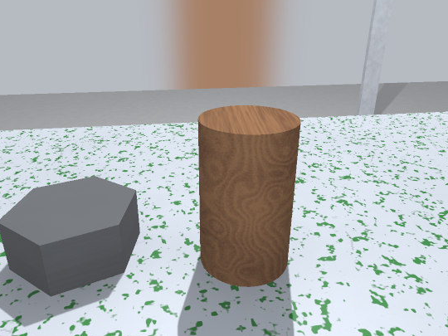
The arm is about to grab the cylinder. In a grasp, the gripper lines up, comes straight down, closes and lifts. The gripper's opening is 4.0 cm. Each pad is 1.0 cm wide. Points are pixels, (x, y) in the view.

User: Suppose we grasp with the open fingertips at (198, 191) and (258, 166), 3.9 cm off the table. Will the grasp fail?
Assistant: Yes.
